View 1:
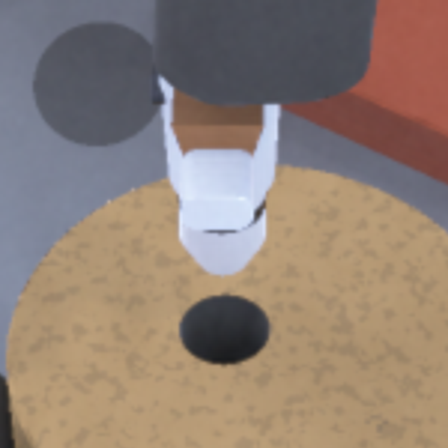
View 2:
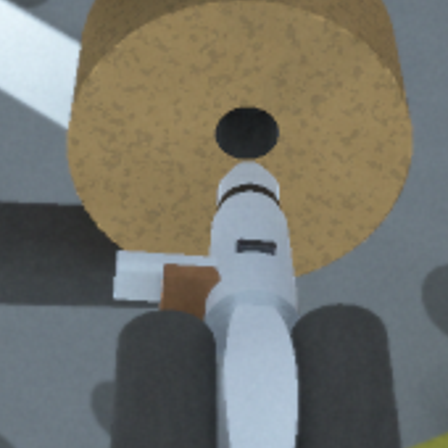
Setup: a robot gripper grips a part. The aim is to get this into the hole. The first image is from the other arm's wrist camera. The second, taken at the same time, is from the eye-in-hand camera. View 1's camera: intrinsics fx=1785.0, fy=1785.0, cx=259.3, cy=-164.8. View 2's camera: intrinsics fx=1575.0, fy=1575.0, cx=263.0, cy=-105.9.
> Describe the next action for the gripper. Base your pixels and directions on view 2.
It's lined up and straight, so guide it straight in.
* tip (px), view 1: (223, 256)
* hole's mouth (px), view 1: (224, 329)
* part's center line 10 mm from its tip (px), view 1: (221, 142)
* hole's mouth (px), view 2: (247, 133)
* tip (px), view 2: (248, 176)
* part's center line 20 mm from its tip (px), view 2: (252, 324)
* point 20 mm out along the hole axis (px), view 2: (250, 269)
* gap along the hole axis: 6.9 mm
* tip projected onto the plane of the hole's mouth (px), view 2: (246, 133)
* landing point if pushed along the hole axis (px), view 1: (224, 329)
